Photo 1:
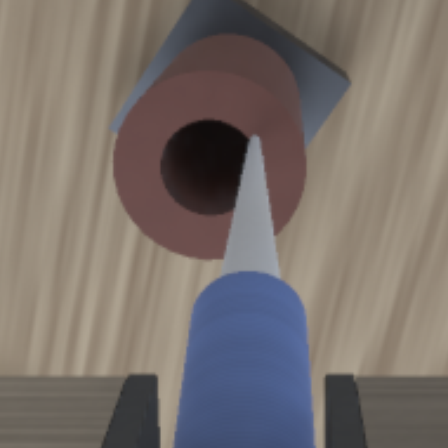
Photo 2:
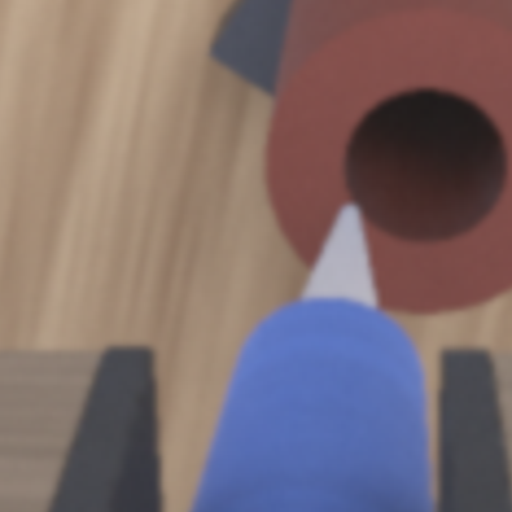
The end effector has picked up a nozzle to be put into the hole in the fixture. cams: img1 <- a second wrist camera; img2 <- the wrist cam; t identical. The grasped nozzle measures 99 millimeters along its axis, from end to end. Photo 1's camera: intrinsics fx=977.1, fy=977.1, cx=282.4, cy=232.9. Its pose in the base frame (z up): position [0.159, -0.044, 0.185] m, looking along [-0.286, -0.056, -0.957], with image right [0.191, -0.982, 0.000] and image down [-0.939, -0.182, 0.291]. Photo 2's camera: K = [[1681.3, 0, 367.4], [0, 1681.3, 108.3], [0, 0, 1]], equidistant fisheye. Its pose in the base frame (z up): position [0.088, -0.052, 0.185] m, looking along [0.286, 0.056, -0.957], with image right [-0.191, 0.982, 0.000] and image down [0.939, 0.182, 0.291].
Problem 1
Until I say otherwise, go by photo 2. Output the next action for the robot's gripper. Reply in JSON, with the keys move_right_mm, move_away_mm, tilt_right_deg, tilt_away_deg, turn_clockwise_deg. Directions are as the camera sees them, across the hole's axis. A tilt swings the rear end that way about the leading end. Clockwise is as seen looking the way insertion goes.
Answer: {"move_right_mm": 6.0, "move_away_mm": -3.5, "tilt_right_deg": 0, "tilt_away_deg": 9, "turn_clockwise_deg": 0}
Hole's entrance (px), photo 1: [209, 168]
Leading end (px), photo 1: [254, 140]
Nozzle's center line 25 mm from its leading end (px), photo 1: [252, 223]
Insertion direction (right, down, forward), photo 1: [0.00, -0.29, 0.96]
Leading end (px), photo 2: [350, 212]
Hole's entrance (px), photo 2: [425, 166]
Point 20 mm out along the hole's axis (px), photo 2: [435, 265]
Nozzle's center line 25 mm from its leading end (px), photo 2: [340, 293]
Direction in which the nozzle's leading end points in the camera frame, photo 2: [0.01, -0.14, 0.99]
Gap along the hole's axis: 0.2 mm
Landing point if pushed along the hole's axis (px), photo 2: [350, 211]
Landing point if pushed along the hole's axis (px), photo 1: [254, 139]
